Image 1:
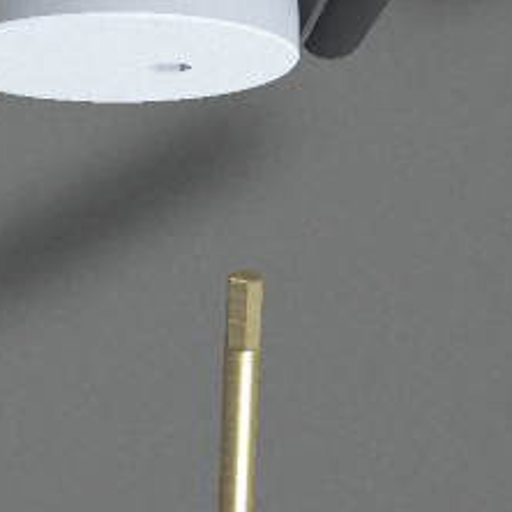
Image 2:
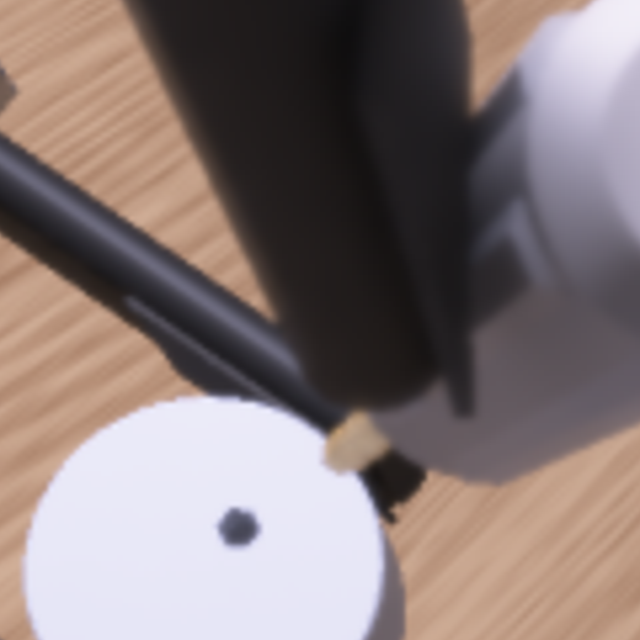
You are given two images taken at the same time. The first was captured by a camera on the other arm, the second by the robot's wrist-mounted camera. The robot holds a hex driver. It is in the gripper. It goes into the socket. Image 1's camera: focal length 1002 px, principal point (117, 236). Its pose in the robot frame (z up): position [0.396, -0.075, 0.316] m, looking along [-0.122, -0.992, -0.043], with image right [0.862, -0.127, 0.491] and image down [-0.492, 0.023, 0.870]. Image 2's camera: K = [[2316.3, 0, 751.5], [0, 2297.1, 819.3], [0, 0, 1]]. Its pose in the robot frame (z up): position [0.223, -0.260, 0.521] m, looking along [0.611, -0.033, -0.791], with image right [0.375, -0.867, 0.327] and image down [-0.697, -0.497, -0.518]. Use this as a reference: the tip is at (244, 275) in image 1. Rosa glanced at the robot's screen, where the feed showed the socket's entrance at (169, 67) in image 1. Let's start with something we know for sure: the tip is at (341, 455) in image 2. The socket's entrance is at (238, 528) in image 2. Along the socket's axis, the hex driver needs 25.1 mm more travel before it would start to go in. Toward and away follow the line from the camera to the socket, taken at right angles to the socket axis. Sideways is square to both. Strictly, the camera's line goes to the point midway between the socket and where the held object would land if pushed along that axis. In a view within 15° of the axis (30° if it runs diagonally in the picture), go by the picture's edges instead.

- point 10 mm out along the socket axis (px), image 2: (222, 504)
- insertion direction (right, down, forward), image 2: [-0.03, 0.16, 0.99]
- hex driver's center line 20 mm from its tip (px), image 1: (239, 412)
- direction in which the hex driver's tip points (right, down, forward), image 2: [-0.29, -0.05, 0.95]

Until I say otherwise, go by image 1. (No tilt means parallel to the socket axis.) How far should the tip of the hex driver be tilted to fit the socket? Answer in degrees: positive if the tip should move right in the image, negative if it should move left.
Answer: -2°

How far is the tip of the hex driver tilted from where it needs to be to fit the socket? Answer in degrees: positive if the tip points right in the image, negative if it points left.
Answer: +2°
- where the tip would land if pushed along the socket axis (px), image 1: (243, 89)
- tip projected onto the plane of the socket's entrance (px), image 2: (372, 520)

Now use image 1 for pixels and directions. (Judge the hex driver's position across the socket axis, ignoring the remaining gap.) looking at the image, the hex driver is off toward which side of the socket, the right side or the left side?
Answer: the right side

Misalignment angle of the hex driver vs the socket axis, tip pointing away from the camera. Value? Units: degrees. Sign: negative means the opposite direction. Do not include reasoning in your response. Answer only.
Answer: -20

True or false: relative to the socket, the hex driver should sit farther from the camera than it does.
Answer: False
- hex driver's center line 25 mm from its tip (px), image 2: (372, 431)

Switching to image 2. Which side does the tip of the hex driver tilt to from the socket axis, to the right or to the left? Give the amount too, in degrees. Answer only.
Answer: 7 degrees left

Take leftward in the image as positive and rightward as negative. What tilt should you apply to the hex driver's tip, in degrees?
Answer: -7°
